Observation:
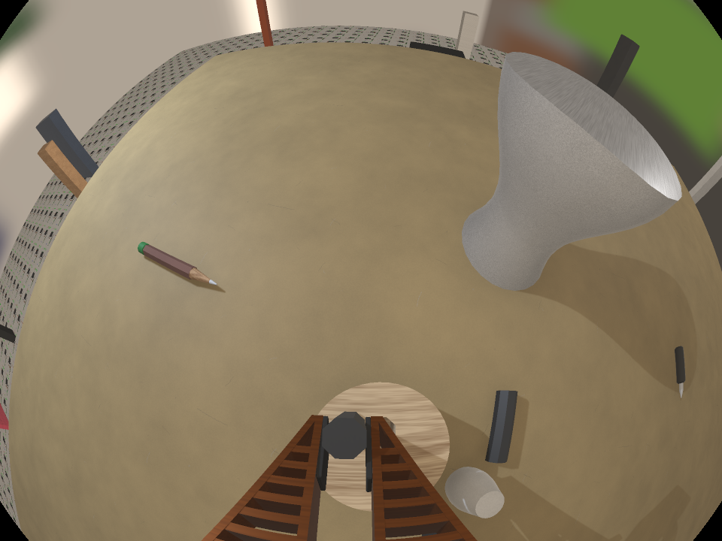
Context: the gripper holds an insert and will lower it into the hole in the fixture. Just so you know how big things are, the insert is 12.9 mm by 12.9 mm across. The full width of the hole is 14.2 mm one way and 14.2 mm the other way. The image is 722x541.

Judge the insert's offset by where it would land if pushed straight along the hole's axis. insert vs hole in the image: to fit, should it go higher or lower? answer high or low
low

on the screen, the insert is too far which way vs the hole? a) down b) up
b

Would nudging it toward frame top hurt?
Yes

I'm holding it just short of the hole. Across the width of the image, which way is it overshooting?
To the left.

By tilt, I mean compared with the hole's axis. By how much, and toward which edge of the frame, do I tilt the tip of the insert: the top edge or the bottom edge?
2° toward the top edge

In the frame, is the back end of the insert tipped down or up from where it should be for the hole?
up

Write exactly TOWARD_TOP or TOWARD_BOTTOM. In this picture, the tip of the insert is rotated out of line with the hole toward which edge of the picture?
TOWARD_BOTTOM
